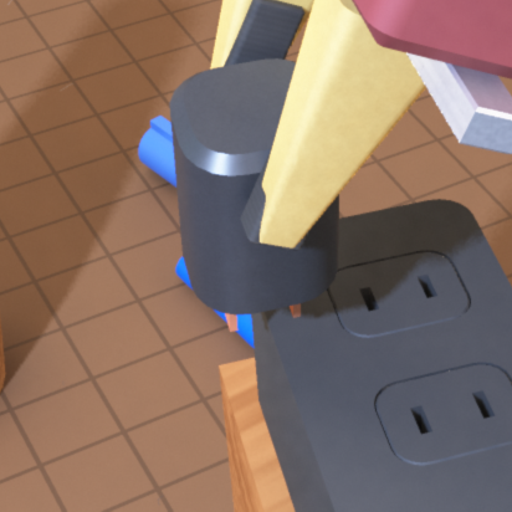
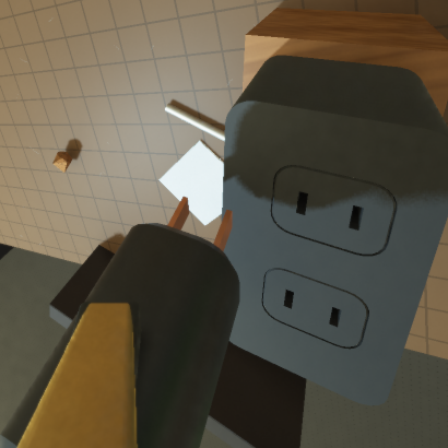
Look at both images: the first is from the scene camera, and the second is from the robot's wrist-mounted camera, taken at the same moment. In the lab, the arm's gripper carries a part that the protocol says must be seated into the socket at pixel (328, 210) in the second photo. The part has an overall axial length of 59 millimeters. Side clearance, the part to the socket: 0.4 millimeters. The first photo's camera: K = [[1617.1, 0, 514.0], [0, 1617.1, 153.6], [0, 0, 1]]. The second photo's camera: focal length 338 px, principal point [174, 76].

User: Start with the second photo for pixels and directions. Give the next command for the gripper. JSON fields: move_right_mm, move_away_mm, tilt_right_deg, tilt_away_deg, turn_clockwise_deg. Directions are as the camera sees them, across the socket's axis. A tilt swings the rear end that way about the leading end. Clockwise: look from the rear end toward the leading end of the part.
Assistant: {"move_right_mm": 28.7, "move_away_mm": -9.5, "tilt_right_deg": -1, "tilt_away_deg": -9, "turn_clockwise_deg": 0}
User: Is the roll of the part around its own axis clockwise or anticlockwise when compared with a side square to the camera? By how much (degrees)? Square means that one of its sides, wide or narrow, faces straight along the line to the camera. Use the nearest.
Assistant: anticlockwise, 18 deg
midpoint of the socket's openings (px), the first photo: [398, 292]
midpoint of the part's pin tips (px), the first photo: [261, 313]
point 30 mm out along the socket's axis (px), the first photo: [397, 181]
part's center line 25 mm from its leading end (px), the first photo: [259, 231]
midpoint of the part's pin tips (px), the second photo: [207, 210]
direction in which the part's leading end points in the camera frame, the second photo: [0.42, -0.47, 0.77]
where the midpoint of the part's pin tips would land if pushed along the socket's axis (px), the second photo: [216, 193]
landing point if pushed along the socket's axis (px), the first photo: [264, 339]
